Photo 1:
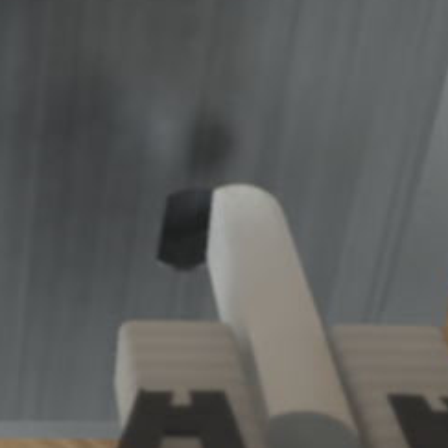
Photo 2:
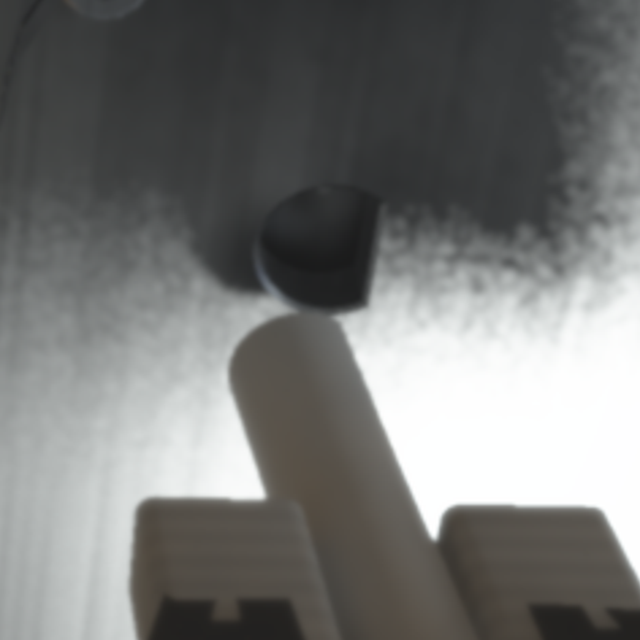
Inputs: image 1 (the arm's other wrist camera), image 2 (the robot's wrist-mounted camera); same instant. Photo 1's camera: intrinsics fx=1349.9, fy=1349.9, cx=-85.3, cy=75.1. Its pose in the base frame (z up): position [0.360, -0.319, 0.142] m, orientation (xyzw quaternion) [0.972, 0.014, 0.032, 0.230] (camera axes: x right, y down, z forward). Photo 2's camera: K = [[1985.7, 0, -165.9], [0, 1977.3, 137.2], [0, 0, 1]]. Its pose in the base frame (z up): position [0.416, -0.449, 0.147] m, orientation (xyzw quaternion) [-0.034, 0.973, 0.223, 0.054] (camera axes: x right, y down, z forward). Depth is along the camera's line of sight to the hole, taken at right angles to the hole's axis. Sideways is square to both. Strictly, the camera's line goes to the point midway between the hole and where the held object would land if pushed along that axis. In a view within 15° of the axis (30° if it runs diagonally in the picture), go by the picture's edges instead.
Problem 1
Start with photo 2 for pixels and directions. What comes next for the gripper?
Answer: Tilt the gripped D-shaped piece's rear end 7 degrees to the left and 5 degrees toward the viewer, pivoting on its leading end. Turn it 2 degrees clockwise, as seen from its rear end. Move the gripped D-shaped piece 3.4 mm to the right and 4.1 mm toward the viewer. Then slide it straight in.
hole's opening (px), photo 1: (190, 231)
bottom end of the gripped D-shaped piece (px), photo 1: (237, 225)
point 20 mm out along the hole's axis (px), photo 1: (247, 364)
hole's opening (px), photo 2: (330, 251)
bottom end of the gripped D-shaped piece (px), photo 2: (295, 368)
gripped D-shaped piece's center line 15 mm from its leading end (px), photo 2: (355, 527)
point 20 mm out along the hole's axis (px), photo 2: (368, 428)
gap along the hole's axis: 6.6 mm
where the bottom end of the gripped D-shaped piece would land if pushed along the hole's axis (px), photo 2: (286, 314)
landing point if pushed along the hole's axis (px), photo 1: (218, 187)
